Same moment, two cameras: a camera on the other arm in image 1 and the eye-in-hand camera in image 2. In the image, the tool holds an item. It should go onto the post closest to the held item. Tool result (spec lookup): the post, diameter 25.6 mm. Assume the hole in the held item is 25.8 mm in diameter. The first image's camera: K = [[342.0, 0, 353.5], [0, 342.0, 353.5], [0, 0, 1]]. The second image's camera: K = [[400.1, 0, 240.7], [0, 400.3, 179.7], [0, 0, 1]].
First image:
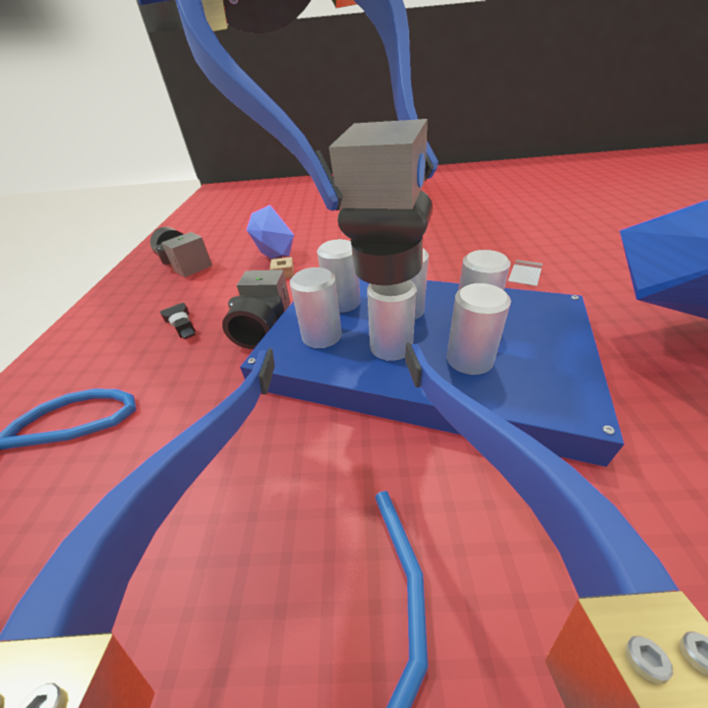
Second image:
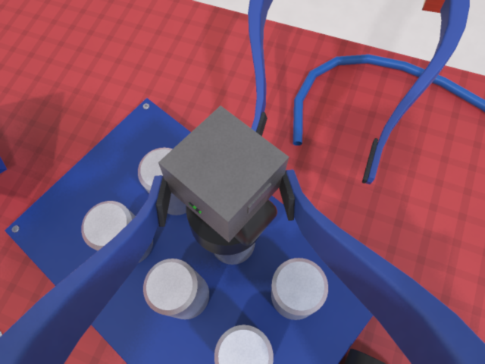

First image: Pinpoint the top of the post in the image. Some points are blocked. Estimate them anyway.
(391, 285)

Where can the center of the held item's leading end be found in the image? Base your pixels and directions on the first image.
(387, 266)

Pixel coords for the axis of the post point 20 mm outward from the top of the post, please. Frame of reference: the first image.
(391, 248)

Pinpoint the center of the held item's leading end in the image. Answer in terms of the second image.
(226, 218)

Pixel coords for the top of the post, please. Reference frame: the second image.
(225, 222)

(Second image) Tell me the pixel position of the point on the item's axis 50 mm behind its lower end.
(224, 170)

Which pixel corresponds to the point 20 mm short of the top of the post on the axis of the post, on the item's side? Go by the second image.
(221, 210)

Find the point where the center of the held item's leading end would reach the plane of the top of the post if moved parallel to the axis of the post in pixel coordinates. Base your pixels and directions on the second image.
(228, 225)

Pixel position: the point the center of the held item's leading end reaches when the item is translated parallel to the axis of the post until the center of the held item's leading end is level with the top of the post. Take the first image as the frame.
(388, 284)

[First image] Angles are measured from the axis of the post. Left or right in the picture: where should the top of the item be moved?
Right

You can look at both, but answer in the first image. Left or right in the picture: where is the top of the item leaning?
Left

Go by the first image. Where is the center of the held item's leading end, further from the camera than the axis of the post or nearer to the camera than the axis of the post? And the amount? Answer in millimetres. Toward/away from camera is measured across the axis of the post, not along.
Further, 0.4 mm

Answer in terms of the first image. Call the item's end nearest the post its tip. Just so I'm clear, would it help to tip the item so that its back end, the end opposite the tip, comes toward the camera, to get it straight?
No

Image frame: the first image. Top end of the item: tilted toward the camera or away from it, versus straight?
Toward
